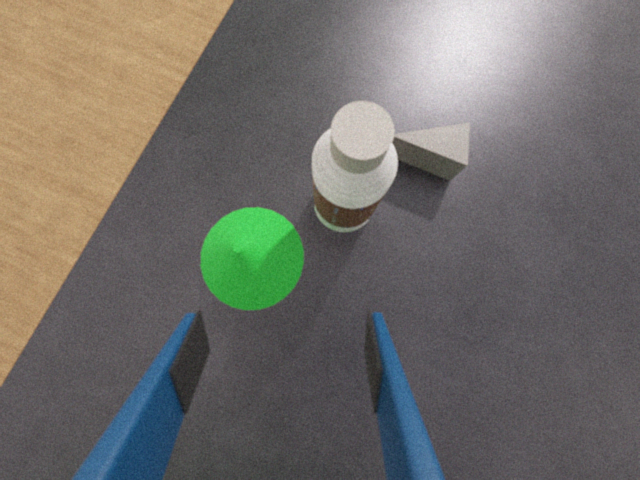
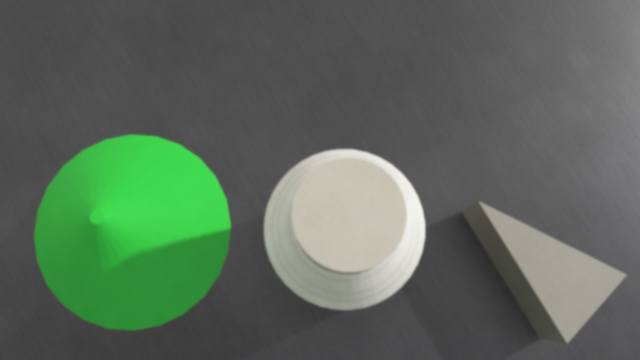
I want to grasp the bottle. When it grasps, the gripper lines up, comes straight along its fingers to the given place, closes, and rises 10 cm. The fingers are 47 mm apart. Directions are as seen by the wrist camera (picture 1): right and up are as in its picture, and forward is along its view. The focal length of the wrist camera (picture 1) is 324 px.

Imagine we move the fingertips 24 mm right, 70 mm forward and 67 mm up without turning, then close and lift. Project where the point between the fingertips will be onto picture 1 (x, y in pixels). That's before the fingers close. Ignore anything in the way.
(346, 161)

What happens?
It's held firmly, and lifts cleanly.
